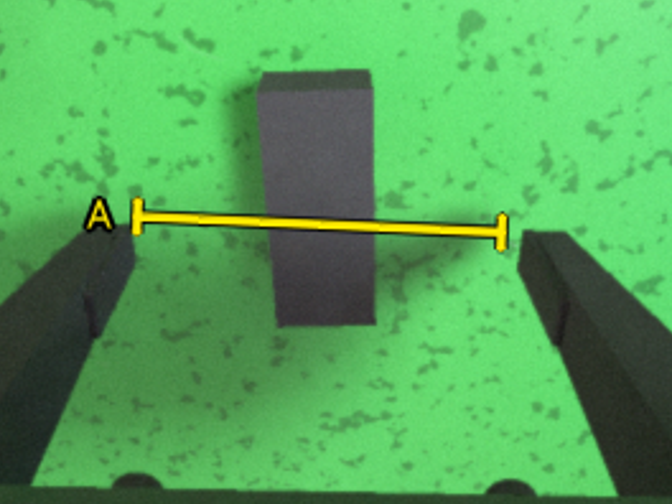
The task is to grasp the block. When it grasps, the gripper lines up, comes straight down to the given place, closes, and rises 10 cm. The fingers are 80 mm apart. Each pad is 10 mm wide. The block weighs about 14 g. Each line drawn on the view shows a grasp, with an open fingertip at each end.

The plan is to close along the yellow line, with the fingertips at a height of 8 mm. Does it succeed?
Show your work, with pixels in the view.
Open fingertips: (137, 216) and (501, 232)
Way in: clear.
The fingers overlap it by 4 mm from their tips.
Width at the pads: 22 mm
Once gripped, the pads press on it head-on.
Weight: about 14 g
Center of mass: (321, 203), 4 mm horizontally from the middle of where it's gripped
The pads can hold that.
Answer: Yes
